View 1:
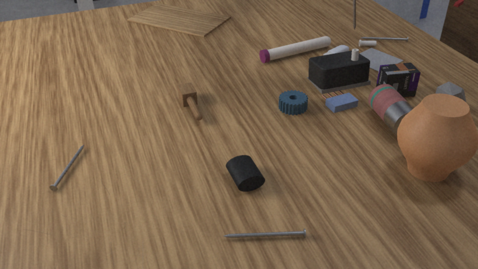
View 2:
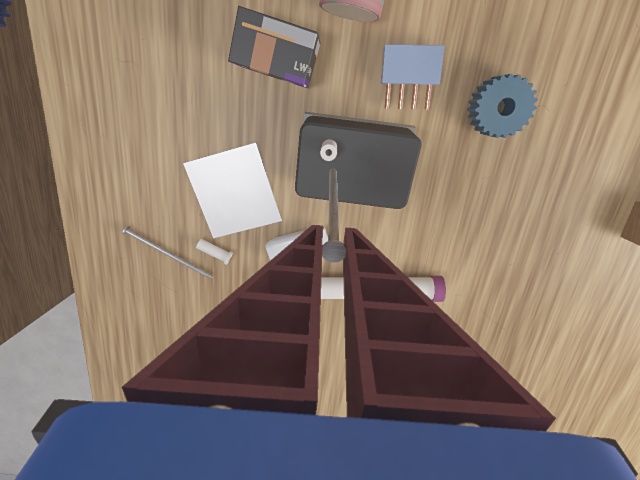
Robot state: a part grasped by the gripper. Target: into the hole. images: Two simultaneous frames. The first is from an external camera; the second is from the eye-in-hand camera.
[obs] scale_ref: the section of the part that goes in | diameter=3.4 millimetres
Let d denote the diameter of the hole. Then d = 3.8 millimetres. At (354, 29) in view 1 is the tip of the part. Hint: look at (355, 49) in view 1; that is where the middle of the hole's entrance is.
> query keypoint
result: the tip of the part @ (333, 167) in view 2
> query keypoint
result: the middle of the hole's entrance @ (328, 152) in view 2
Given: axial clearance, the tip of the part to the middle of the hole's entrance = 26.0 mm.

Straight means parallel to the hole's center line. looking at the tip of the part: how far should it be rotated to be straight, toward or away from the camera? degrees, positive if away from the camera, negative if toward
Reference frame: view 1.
+3°

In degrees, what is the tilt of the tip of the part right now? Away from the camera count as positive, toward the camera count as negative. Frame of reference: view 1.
-3°

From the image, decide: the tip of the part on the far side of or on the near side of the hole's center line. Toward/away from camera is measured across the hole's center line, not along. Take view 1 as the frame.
Near side

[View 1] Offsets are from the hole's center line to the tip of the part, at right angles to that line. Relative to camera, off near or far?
Near

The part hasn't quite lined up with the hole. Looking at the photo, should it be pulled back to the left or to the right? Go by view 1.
It should be pulled back to the right.

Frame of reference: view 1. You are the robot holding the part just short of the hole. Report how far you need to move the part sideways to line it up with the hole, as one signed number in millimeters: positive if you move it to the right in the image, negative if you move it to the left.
+2.9 mm

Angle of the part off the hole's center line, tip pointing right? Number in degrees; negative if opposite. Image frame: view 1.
+4

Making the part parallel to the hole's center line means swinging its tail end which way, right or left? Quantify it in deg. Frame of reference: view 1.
Right, 4°
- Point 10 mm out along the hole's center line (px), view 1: (356, 42)
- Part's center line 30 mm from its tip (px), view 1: (354, 4)
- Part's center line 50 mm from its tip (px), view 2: (333, 220)
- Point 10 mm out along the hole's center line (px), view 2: (328, 157)
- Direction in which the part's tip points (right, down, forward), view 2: [0.03, -0.53, 0.85]
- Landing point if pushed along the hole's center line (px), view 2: (334, 154)
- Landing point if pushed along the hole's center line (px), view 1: (353, 50)
